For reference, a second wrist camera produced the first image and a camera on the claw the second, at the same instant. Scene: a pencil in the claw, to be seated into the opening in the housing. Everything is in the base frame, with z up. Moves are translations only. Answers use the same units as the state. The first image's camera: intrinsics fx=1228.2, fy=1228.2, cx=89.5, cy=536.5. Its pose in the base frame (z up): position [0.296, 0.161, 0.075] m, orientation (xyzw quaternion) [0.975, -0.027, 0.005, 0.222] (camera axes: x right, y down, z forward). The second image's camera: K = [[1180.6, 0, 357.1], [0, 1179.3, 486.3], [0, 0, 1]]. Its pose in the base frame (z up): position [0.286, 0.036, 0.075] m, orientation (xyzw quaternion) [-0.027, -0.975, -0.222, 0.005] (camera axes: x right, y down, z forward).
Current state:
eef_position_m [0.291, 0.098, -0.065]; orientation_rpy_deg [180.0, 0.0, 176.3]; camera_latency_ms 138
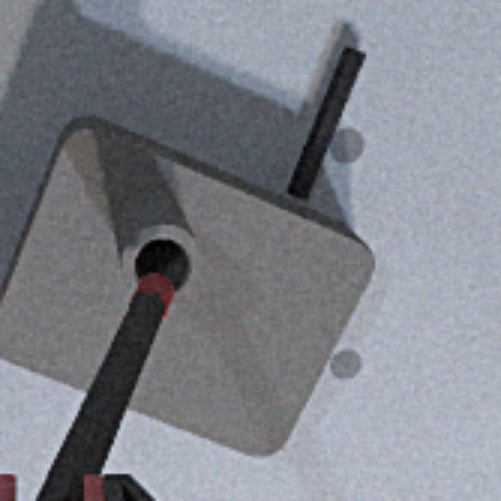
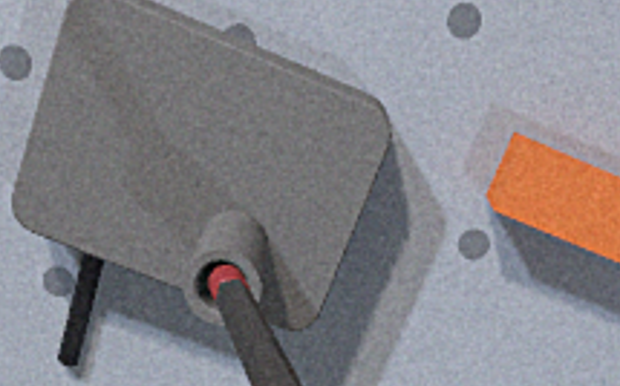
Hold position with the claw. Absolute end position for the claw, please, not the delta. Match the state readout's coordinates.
[0.291, 0.098, -0.065]
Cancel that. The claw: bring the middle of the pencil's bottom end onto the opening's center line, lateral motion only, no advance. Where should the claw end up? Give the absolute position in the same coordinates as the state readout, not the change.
[0.293, 0.101, -0.065]
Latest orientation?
[180.0, 0.0, 176.3]
